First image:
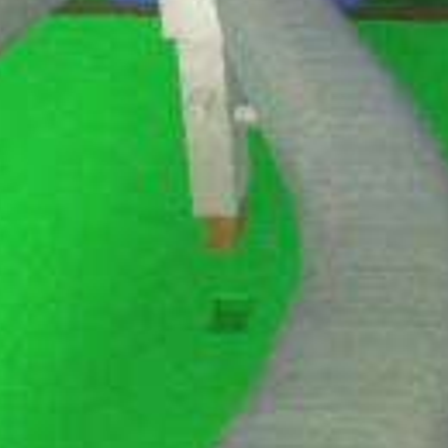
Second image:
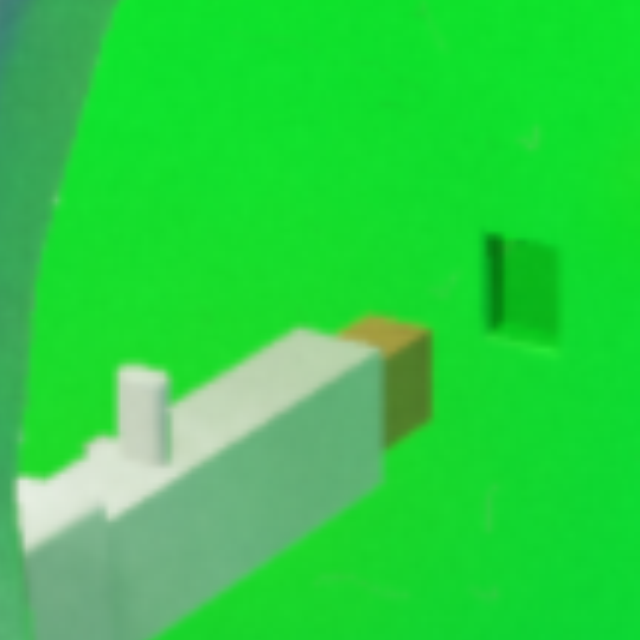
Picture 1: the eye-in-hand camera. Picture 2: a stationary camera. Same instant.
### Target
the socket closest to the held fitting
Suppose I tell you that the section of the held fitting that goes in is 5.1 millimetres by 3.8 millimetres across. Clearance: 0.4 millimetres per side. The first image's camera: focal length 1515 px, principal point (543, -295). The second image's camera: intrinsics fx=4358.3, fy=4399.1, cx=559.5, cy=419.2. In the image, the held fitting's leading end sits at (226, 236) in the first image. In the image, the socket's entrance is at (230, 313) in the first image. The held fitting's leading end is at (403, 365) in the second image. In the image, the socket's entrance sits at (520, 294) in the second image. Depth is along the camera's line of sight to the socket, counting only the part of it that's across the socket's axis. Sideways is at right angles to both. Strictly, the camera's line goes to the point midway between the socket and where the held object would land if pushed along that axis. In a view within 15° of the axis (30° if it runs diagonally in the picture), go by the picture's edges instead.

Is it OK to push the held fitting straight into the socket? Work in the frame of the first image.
Yes. It's lined up and straight, so push it straight in.

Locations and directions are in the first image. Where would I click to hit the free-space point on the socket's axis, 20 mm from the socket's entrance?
(218, 178)

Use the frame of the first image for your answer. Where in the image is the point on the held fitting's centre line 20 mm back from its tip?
(213, 95)

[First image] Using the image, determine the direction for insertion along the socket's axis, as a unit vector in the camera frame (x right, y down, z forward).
[0.00, 0.94, 0.34]

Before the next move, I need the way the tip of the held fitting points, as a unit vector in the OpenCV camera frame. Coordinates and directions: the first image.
[0.00, 0.94, 0.34]

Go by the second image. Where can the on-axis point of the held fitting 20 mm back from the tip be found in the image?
(185, 505)

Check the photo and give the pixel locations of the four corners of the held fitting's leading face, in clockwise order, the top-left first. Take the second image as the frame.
(371, 313), (433, 327), (434, 418), (373, 403)

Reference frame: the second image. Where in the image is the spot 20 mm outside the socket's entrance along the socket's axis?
(320, 423)

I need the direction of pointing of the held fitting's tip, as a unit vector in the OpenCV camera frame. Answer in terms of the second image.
[0.51, -0.35, 0.79]

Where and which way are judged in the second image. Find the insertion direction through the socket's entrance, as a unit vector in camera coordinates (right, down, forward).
[0.51, -0.35, 0.79]

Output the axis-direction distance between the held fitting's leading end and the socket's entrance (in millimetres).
11.6

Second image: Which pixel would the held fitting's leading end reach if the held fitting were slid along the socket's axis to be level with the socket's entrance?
(516, 293)

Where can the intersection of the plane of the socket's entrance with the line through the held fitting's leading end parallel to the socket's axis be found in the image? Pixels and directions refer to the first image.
(233, 313)
